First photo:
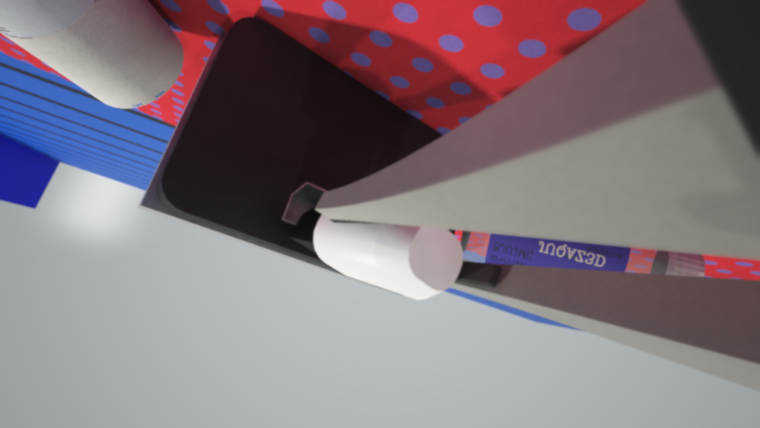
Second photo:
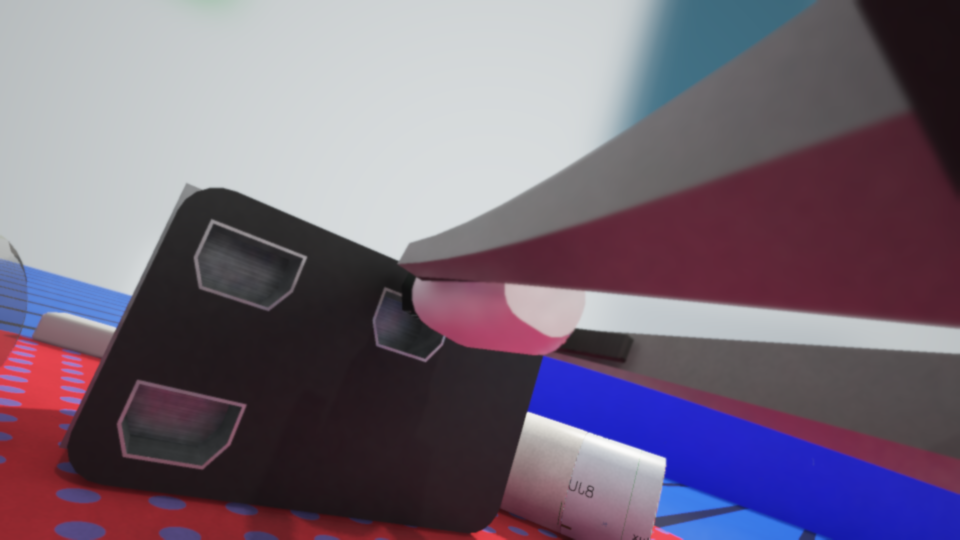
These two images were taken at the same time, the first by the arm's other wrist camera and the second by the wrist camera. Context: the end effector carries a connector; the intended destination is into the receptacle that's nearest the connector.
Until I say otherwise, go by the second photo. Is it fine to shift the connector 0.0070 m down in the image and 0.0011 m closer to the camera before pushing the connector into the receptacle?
Not yet. Tilt the connector's rear end 3° down in the image and 6° farther from the camera, pivoting on its tip. Roll it 10° counterclockwise, as seen from its rear end. Then make that move, and push it straight in.
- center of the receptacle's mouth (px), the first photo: [318, 210]
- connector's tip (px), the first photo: [324, 233]
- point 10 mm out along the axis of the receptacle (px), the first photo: [333, 210]
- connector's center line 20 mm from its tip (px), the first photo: [364, 242]
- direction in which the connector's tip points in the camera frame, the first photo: [-0.61, -0.05, 0.79]
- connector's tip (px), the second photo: [436, 300]
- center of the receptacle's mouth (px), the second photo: [411, 327]
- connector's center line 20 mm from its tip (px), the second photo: [474, 298]
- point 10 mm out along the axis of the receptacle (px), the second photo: [429, 331]
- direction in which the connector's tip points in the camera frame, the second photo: [-0.47, 0.09, 0.88]
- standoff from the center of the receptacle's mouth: 0.0089 m
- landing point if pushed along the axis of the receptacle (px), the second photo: [419, 299]
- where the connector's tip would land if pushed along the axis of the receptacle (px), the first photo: [311, 233]
